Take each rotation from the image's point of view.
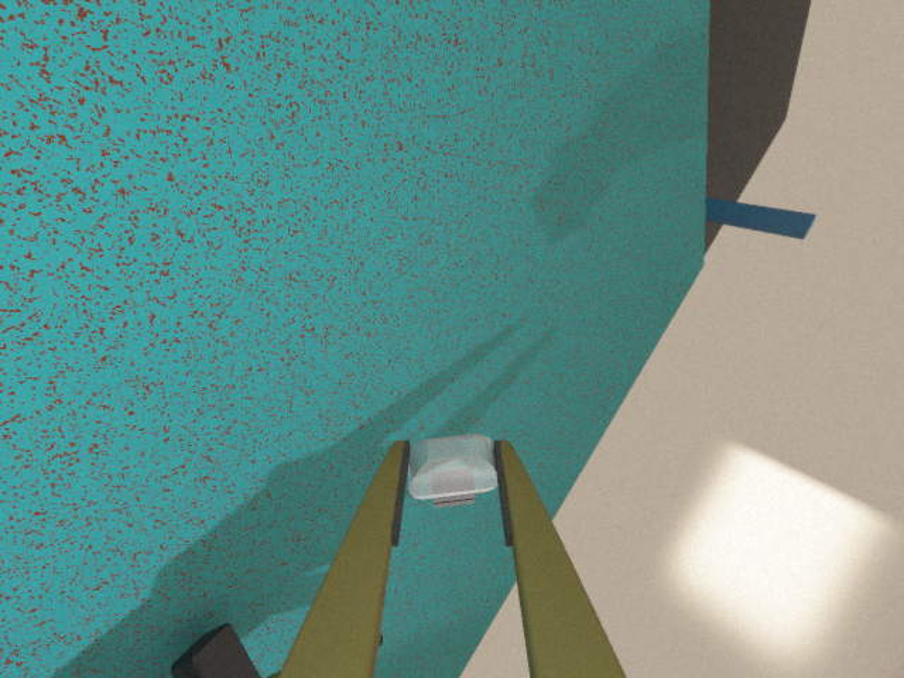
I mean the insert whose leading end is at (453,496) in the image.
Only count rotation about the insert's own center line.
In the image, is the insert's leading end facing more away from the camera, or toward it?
away

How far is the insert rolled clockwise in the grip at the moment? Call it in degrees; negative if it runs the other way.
-7
